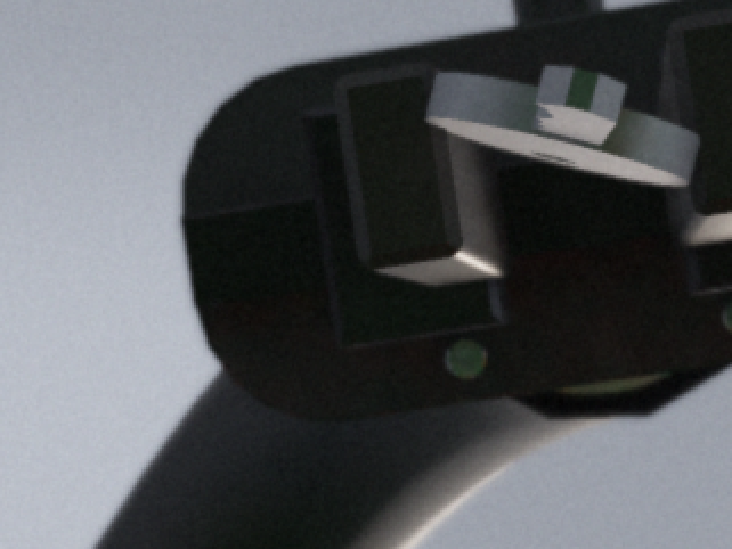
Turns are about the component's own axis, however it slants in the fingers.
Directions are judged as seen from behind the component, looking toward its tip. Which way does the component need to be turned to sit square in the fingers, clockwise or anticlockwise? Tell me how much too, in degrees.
23 degrees clockwise
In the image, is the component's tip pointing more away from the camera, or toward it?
Toward
